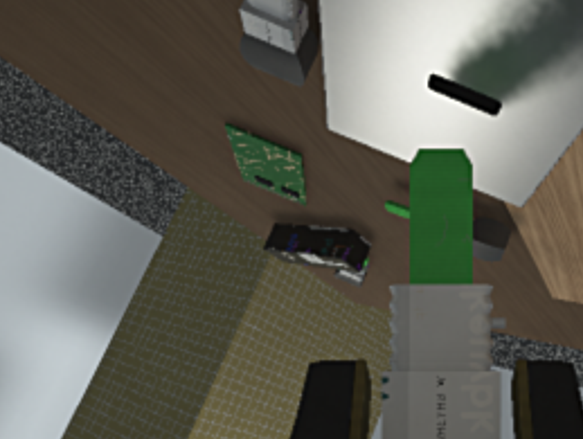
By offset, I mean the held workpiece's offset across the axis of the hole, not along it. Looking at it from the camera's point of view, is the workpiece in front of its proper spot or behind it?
behind

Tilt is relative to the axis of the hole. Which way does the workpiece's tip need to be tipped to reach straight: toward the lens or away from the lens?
Away from the lens, by 6.8°.

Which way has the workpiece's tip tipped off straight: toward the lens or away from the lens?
Toward the lens, by 6.8°.

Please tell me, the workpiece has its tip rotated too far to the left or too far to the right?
Too far to the left.

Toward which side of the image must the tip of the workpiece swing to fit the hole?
Right

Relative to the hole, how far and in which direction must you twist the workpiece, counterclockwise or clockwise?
Twist it 7.8° clockwise.

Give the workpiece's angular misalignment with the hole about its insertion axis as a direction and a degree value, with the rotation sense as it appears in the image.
anticlockwise 7.8 deg

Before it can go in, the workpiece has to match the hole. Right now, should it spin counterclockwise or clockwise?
clockwise
